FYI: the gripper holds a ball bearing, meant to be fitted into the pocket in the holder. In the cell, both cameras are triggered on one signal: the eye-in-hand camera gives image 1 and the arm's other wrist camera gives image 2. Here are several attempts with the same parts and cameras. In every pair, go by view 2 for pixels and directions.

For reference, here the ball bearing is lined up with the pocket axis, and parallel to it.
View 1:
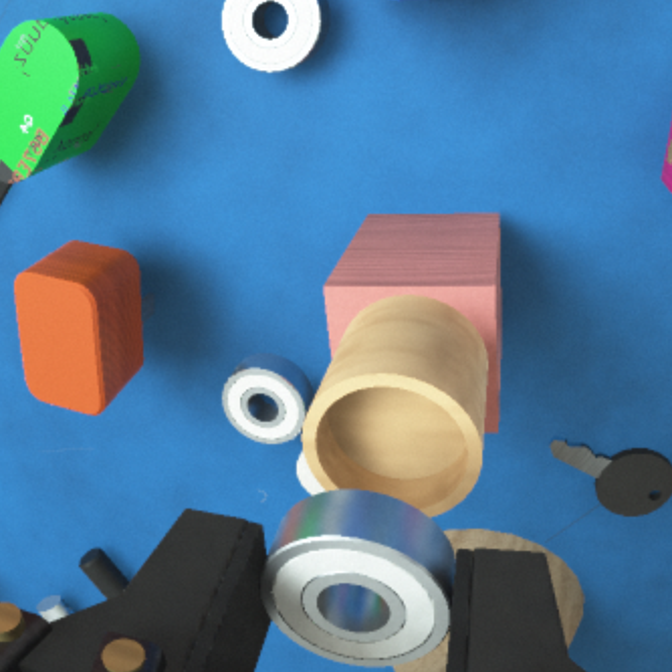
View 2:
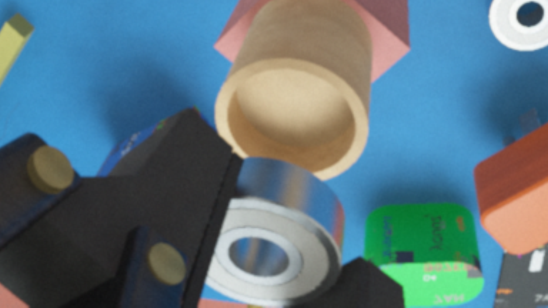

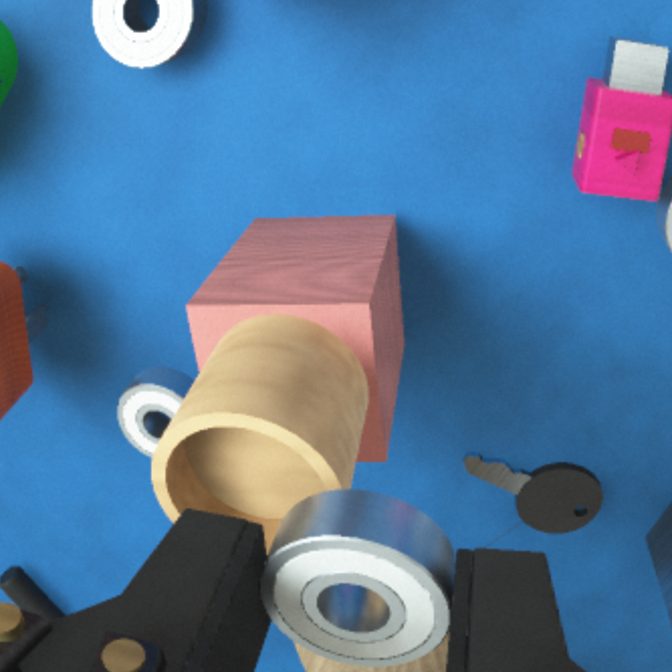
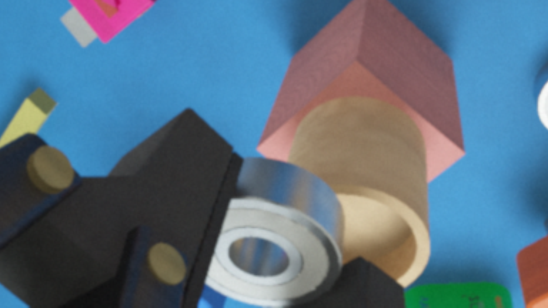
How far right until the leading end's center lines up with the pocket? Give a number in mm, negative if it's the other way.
14.2

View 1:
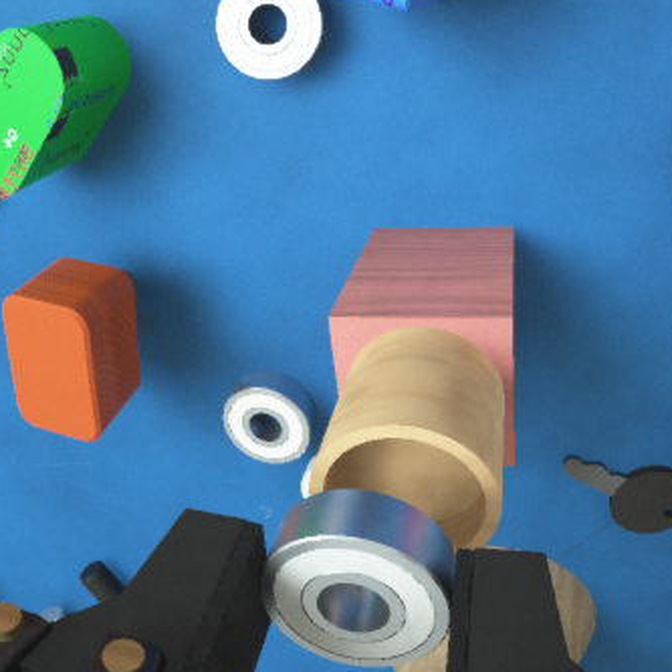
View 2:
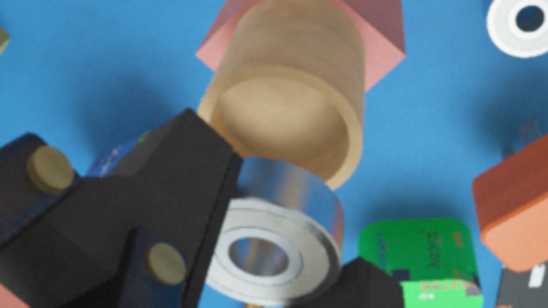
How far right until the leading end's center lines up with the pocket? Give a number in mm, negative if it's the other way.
-1.3

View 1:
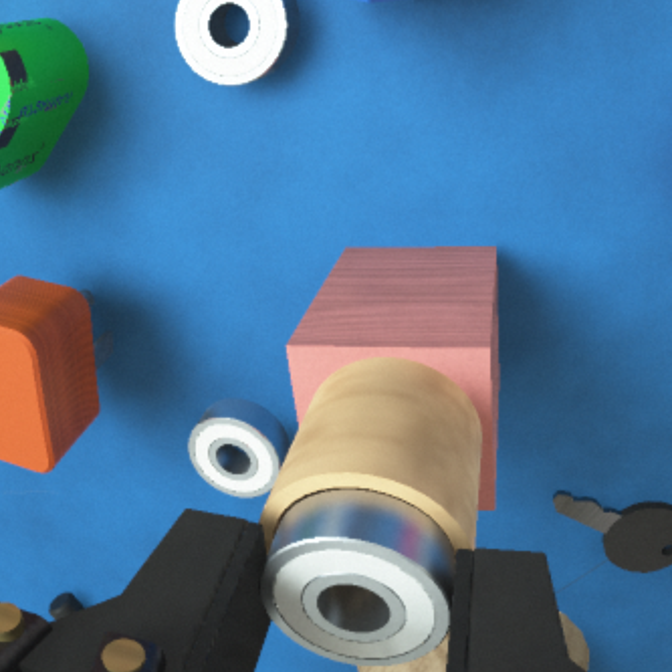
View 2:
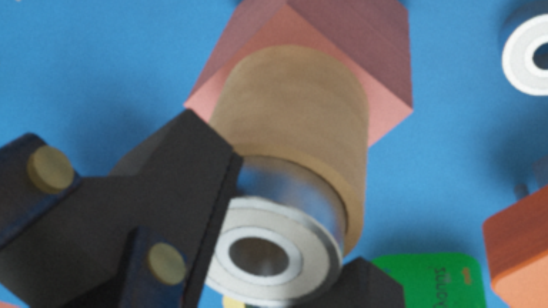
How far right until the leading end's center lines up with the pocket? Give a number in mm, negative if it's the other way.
0.3

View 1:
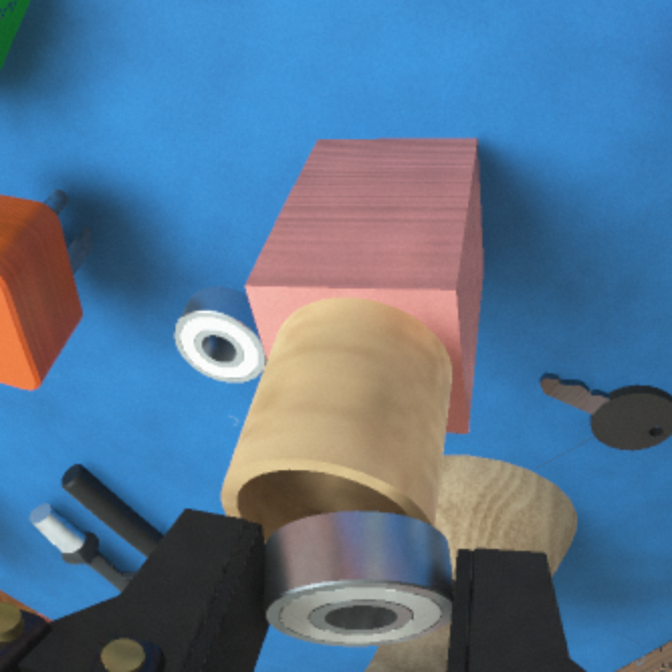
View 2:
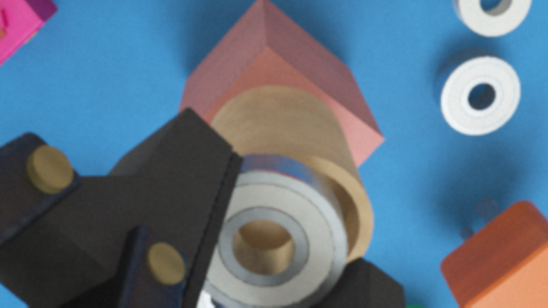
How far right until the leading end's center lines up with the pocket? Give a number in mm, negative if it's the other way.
3.3
